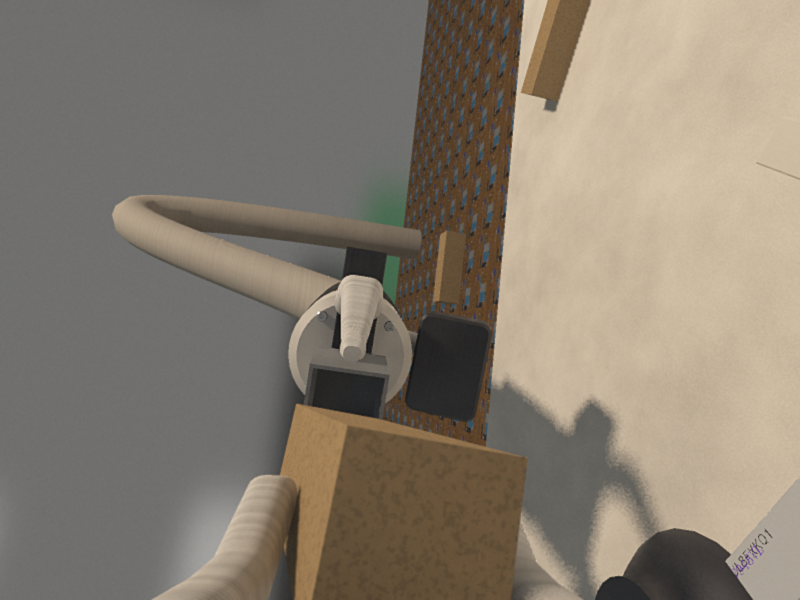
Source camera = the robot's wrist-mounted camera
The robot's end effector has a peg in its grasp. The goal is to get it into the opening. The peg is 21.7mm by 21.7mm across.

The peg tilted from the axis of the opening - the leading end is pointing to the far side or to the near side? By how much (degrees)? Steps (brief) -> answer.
Leading end at (329, 455)
50 mm back along its center line: (374, 498)
If it were straight, that would be at (306, 591)
The difference has a component of 89.6 px to the near side
At about 6.36 px/mm, that's 89.6 / 6.36 = 14.1 mm
Its tail end leans asin(14.1 / 50) = 16° that way, so its leading end points to the far side
Answer: far side, 16°
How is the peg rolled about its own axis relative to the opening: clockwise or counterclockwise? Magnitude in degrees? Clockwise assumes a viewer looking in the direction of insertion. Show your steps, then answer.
Across its leading end, its midline runs from (320, 501) to (338, 411)
Matched to the opening, that would run from (323, 501) to (335, 411)
So it's rolled about 4° clockwise
Answer: clockwise, 4°
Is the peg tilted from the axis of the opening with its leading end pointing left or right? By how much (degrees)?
left, 9°
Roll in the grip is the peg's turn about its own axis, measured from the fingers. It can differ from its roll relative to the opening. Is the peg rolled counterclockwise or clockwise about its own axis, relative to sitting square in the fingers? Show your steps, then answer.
Across its leading end, its midline runs from (320, 501) to (338, 411)
Square in the fingers, that would run from (327, 501) to (331, 410)
So it's rolled about 9° clockwise
Answer: clockwise
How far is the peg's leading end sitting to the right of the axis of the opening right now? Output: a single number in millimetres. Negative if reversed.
-2.0
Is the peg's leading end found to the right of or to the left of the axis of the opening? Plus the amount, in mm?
left, 2.0 mm
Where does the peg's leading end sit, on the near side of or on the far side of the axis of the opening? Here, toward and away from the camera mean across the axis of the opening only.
far side
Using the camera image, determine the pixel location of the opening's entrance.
(343, 408)
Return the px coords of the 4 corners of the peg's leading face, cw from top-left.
(296, 403), (379, 419), (362, 507), (275, 494)
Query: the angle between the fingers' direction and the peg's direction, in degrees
26°
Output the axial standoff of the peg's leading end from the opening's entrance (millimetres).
32.1 mm
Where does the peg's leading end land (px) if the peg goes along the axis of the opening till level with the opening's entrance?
(336, 414)
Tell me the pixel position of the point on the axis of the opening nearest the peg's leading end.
(338, 447)
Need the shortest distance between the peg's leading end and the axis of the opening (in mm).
3.0 mm
